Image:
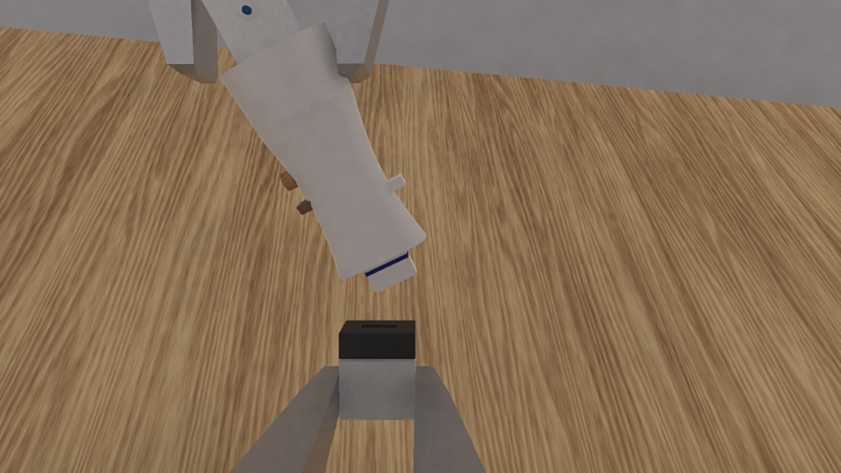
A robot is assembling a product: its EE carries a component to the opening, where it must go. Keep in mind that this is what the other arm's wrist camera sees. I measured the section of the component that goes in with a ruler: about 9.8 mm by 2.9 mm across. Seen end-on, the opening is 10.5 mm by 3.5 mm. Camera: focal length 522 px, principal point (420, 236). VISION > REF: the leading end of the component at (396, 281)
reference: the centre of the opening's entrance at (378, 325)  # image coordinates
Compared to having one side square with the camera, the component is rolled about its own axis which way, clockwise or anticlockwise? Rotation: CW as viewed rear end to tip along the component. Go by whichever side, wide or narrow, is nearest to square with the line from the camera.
Clockwise
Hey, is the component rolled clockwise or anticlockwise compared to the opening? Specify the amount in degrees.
1 degree clockwise
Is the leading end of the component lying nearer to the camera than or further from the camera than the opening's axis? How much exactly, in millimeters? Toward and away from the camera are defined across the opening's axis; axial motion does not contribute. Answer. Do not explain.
37.2 mm nearer
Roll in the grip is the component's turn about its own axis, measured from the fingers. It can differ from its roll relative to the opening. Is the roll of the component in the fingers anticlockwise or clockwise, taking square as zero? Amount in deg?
3 degrees anticlockwise
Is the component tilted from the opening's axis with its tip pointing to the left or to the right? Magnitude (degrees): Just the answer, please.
27 degrees right
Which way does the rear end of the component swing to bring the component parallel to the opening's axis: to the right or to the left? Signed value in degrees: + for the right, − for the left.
27
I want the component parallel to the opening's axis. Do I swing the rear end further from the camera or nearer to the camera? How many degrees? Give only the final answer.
10 degrees further
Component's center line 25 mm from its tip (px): (340, 177)
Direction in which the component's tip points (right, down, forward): [0.44, 0.86, 0.27]
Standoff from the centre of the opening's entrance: 19.6 mm
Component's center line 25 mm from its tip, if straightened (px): (396, 163)
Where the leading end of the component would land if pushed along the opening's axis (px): (397, 370)
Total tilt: 28 degrees
